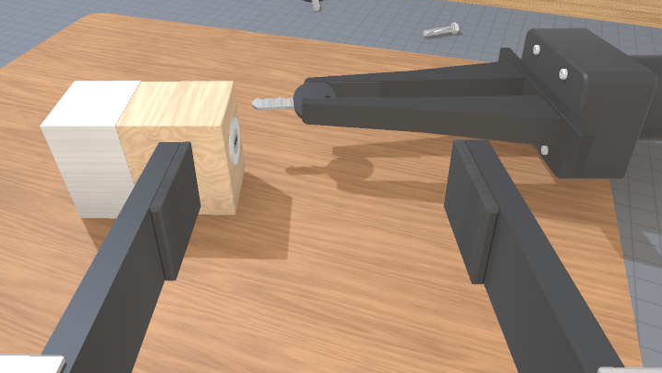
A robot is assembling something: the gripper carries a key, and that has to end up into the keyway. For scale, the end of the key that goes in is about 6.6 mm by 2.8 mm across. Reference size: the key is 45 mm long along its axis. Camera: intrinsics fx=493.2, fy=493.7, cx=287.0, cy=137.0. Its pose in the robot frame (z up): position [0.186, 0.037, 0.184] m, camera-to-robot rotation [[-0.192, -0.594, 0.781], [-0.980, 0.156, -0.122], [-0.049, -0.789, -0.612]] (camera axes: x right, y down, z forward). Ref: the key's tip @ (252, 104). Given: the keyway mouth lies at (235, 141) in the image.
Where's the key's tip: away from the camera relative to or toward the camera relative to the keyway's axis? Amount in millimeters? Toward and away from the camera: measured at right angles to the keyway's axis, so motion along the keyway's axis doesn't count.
Unclear from this view: somewhere between 16 mm away and 28 mm away. A closer look or another angle would help.

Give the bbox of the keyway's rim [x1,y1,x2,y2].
[234, 133, 237, 148]

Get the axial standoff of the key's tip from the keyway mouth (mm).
5

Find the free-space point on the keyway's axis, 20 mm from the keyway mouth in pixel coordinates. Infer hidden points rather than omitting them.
(276, 141)

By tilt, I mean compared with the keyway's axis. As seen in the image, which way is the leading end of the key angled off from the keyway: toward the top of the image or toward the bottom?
bottom

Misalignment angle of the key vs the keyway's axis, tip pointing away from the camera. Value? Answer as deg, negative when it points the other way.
-3

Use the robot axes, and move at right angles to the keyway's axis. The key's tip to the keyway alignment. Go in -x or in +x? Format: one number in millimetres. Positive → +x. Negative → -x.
-29

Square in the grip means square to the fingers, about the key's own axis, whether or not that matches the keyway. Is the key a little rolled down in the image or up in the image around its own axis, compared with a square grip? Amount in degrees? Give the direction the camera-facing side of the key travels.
Hard to tell from this view: probably between 7° down and 45° down. I'd look again from closer, or from another side.

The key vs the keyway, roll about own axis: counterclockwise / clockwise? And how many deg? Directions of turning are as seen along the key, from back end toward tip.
Can't tell exactly from this view: probably between 7° clockwise and 31° counterclockwise. A closer look or another angle would help.

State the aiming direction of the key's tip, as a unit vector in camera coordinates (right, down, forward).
[-1.00, 0.05, 0.04]

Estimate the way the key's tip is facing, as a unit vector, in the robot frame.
[0.19, 0.98, -0.01]

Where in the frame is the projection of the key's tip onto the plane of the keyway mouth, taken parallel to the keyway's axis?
(243, 104)

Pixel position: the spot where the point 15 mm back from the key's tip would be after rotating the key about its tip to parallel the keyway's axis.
(280, 104)

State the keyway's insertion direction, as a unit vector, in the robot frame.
[0.26, 0.97, 0.00]

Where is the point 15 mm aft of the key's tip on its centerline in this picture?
(280, 103)
